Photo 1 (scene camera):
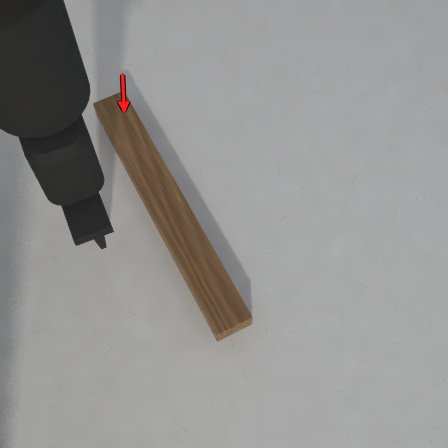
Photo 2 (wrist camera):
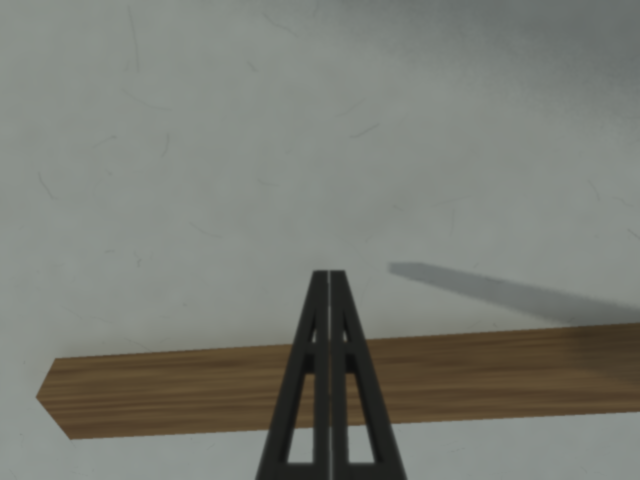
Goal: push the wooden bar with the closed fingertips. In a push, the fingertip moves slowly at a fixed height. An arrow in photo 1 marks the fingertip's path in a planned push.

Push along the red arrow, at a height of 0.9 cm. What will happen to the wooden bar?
It slides along with almost no turn.

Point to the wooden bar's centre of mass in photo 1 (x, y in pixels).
(166, 206)
